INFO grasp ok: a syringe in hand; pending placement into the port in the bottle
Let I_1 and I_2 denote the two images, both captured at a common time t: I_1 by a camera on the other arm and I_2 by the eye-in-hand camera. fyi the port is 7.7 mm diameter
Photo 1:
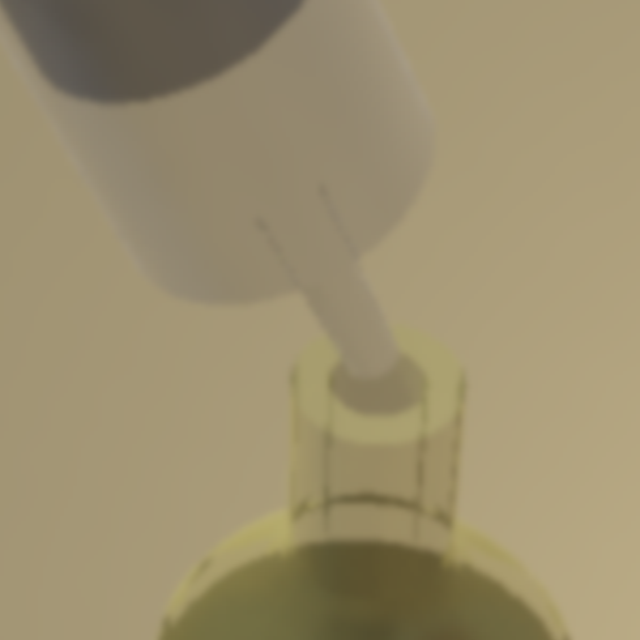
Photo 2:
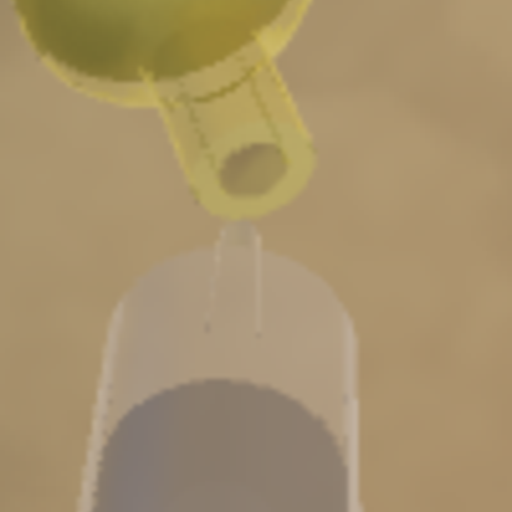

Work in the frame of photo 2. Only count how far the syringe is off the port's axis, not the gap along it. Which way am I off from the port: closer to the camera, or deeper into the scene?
Deeper into the scene.
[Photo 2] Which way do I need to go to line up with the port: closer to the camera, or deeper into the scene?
Closer to the camera.
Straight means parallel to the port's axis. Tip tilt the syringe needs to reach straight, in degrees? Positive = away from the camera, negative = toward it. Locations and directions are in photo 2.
-17°
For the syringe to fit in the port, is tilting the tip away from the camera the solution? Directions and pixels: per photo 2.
No
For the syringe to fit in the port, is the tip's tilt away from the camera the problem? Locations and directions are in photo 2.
Yes
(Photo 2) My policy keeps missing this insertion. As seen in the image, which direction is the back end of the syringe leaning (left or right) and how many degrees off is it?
Left, 14 degrees
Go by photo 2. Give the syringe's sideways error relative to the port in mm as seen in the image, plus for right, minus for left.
-4.0 mm
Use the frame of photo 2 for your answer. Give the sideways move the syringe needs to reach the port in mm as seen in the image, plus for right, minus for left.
+4.0 mm
